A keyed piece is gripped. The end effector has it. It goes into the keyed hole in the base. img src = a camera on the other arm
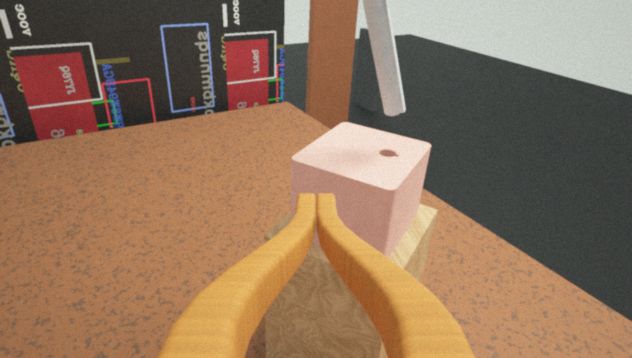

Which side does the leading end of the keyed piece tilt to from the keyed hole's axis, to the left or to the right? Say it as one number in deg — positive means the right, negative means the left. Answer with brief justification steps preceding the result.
Leading end at (393, 111)
50 mm back along its center line: (376, 14)
If it were straight, that would be at (409, 5)
The difference has a component of 30.9 px to the left
At about 2.29 px/mm, that's 30.9 / 2.29 = 13.5 mm
Its back end leans asin(13.5 / 50) = 16° that way, so its leading end points to the right
Answer: 16
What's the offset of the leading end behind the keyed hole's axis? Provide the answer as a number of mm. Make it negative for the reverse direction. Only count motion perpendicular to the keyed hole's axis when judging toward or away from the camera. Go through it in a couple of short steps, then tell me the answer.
Leading end at (393, 111), keyed hole at (387, 152)
Gap along the axis ≈ 23.3 mm
Pushed straight in, it lands at (387, 152)
Its miss has a component of 0.0 px toward the viewer
Scale that way ≈ 0.79 px/mm
Offset = 0.0 / 0.79 = 0.0 mm
Answer: 0.0
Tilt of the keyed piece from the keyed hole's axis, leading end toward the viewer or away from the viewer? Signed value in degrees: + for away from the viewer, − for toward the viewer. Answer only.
14
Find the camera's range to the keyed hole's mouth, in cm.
22.6 cm
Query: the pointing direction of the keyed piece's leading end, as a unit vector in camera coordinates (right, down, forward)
[0.27, 0.74, 0.62]
